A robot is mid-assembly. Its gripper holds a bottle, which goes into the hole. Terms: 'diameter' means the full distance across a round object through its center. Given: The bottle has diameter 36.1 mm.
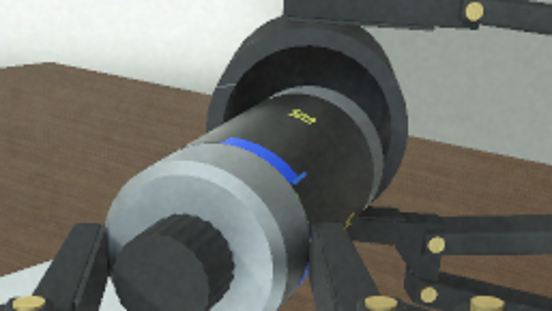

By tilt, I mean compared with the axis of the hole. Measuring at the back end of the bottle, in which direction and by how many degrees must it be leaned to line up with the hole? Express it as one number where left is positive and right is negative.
-16°
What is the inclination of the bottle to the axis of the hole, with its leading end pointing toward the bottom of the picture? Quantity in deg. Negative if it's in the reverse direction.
-1
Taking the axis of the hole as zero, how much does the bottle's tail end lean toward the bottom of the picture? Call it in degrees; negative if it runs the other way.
1
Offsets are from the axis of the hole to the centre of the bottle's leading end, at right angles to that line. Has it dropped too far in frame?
Yes
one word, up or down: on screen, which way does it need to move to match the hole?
up
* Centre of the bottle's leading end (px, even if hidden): (312, 157)
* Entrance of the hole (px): (306, 130)
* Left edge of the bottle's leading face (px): (251, 151)
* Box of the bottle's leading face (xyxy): [252, 93, 376, 219]
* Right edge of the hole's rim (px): (391, 132)
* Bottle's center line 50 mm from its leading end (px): (243, 214)
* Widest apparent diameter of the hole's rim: 169 px
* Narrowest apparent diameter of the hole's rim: 164 px
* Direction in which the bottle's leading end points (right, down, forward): [0.37, -0.33, 0.87]
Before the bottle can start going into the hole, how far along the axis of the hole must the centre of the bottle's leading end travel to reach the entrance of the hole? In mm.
Hard to tell when looking along the axis: probably 0 to 21 mm. A side view would help.
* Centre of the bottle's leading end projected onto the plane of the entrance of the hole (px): (313, 148)
